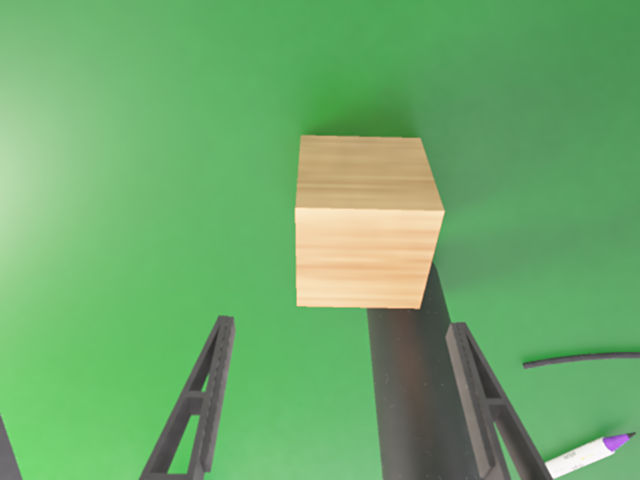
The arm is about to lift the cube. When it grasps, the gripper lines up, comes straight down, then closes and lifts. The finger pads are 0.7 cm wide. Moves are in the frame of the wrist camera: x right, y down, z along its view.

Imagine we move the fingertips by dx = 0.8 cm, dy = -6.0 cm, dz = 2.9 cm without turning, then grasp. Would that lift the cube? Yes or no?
No
